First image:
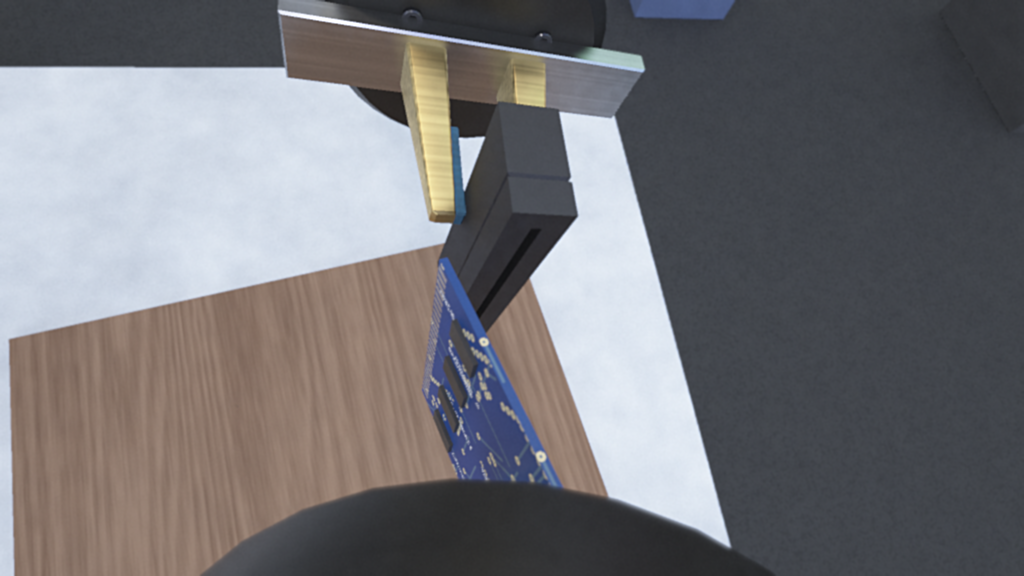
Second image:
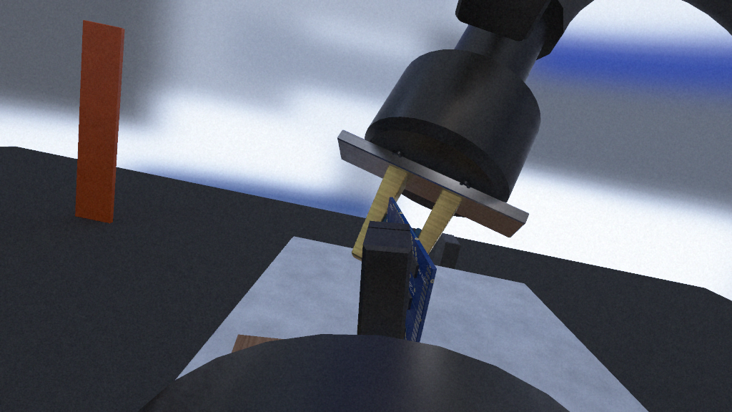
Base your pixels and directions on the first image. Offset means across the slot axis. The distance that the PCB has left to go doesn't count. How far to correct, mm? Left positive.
-14.8 mm

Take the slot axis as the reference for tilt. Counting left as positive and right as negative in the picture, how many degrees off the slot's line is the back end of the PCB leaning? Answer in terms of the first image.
-19°

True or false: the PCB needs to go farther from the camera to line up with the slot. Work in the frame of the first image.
False

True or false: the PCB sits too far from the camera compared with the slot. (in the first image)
True

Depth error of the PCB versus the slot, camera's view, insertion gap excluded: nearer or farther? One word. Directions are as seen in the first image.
farther

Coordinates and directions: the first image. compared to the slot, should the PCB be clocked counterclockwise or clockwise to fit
clockwise

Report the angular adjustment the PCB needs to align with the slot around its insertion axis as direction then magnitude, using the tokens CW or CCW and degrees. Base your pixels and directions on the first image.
CW 2

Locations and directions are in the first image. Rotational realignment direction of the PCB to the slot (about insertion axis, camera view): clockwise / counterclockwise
clockwise

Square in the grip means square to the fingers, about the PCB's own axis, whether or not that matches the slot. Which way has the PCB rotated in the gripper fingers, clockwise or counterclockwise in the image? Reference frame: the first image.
Clockwise

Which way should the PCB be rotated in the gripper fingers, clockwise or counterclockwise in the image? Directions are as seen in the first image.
Counterclockwise

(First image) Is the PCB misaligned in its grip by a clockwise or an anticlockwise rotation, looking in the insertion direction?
Clockwise

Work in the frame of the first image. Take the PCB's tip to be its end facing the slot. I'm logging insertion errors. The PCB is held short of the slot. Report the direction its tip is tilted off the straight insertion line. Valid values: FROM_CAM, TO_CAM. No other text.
FROM_CAM
